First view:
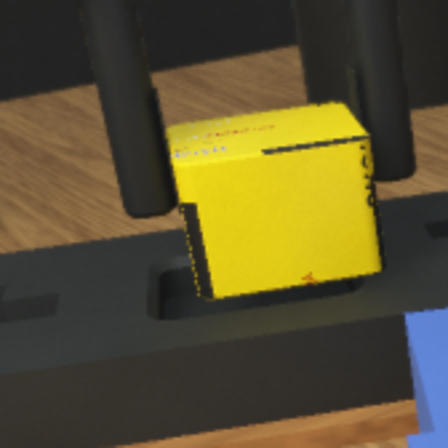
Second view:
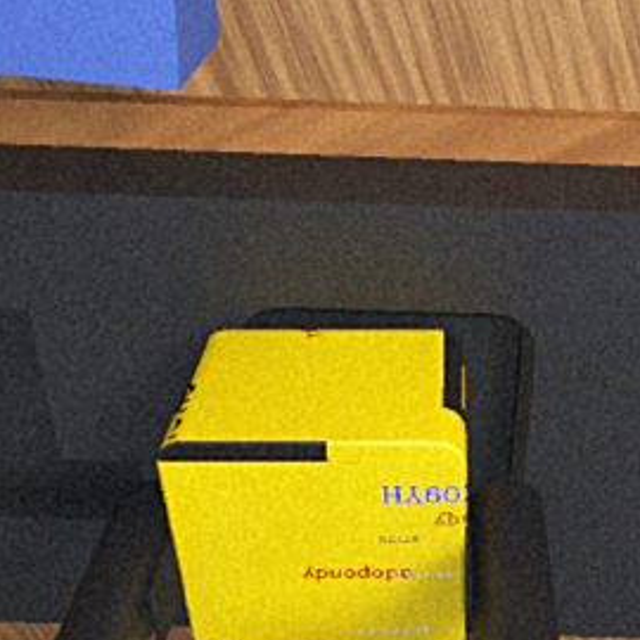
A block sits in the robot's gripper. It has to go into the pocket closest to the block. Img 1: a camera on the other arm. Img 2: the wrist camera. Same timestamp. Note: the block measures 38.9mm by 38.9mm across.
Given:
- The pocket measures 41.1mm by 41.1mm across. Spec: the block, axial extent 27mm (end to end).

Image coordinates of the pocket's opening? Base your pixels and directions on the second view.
(388, 431)

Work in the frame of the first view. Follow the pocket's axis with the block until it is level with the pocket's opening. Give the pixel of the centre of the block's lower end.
(287, 271)

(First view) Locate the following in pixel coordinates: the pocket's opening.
(252, 275)

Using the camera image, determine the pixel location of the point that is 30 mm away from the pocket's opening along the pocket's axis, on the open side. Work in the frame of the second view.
(375, 565)

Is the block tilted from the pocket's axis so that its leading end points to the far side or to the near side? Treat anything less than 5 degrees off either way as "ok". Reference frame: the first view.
ok

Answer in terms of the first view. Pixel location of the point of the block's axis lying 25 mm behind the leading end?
(265, 142)

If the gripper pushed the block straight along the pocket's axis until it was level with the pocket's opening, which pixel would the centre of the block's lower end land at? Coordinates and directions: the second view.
(341, 425)

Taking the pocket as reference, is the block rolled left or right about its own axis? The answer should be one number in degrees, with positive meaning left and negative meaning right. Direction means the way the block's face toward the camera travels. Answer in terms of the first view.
-2.1

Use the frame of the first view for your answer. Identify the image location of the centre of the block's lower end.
(285, 261)

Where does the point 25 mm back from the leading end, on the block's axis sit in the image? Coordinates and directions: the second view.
(322, 545)

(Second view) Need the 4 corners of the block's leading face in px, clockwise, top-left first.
(204, 331), (460, 331), (459, 524), (235, 524)

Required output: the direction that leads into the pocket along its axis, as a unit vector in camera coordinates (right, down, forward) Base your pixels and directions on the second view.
[0.00, -0.53, 0.85]

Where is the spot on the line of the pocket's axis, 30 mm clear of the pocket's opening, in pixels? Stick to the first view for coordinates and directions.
(226, 133)

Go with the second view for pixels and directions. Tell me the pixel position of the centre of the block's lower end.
(340, 434)

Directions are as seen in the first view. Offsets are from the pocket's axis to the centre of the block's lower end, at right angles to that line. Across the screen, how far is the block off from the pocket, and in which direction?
7 mm to the right

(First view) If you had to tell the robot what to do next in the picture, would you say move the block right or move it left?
I'd say move it left.
